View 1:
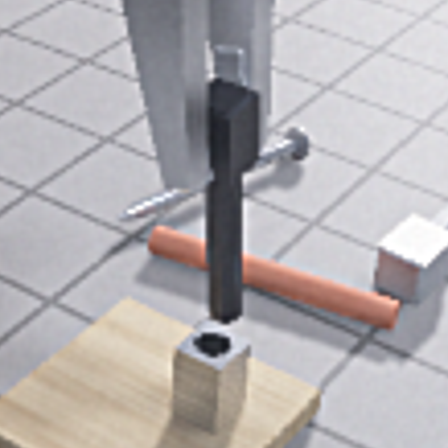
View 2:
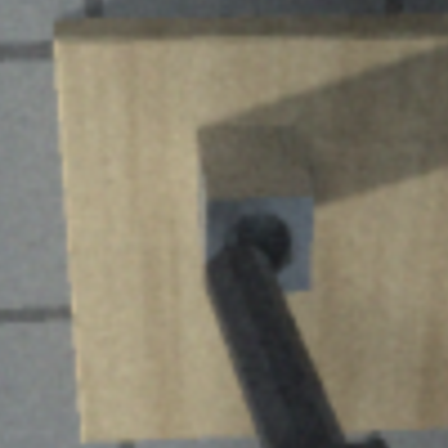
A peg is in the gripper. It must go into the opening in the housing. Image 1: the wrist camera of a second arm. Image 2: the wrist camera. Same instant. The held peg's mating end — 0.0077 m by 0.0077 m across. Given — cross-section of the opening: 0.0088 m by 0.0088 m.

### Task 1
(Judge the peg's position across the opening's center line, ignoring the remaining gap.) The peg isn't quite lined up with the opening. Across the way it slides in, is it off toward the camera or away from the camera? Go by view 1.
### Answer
away
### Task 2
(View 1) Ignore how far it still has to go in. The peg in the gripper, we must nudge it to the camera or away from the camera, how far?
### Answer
To the camera, 2.6 mm.
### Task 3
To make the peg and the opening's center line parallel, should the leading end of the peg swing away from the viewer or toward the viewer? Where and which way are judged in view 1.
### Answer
Toward
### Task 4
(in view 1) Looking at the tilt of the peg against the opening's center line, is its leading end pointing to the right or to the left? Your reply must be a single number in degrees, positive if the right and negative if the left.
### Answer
4.5
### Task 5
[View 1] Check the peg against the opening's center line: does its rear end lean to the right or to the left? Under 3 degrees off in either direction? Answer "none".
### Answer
Left
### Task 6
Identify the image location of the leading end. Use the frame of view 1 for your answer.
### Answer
(225, 312)
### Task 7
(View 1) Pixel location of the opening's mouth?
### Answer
(212, 344)
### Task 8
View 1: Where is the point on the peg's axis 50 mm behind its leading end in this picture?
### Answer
(221, 136)
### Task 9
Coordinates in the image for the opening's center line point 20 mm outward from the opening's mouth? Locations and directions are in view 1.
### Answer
(217, 275)
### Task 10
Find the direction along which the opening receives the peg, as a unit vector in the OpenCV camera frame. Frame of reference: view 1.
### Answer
[-0.11, 0.78, 0.62]
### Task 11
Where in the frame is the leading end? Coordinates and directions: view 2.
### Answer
(236, 272)
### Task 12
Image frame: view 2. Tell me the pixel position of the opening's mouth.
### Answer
(259, 246)
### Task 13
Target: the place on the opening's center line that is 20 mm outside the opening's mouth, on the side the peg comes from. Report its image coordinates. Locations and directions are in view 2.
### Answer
(276, 331)
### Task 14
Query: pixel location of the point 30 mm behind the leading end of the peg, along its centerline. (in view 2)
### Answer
(293, 418)
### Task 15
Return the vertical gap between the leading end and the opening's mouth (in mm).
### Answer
7.7 mm
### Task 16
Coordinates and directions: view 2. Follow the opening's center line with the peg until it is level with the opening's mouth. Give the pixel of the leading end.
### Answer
(231, 241)
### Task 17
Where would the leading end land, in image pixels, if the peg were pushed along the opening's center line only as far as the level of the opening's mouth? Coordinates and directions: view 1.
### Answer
(223, 338)
